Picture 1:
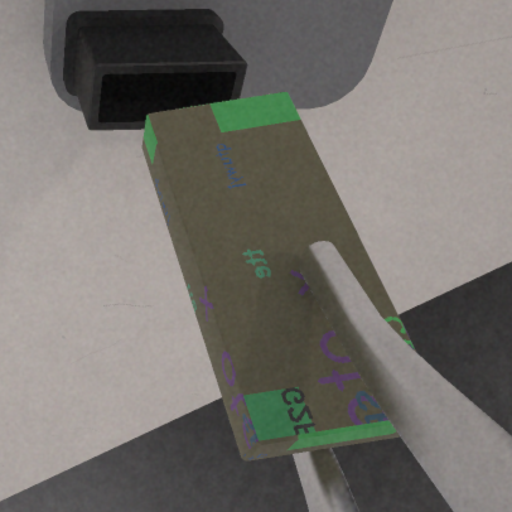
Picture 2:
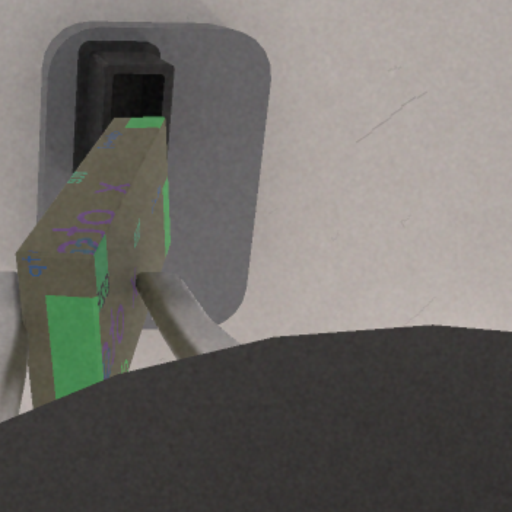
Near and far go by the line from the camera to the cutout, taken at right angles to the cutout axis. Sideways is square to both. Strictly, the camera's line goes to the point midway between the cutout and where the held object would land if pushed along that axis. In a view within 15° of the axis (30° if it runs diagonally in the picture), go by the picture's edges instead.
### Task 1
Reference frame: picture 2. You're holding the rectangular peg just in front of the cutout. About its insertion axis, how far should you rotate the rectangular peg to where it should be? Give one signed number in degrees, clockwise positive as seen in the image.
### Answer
+7°
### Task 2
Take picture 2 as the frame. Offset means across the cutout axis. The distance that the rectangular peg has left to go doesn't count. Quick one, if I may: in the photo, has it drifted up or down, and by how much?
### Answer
Down, 6.5 mm
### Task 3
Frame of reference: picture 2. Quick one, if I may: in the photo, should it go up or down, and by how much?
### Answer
Up, 6.5 mm
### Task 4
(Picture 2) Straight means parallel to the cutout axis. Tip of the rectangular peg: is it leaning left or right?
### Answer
Right.
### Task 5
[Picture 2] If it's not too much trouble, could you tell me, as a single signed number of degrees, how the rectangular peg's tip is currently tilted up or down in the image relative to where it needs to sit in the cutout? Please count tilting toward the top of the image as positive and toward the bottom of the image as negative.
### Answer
+5°
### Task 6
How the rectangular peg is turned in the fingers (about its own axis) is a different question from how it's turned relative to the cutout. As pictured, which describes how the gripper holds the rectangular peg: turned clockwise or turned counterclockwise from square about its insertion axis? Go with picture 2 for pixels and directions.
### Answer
It's held turned counterclockwise from square.
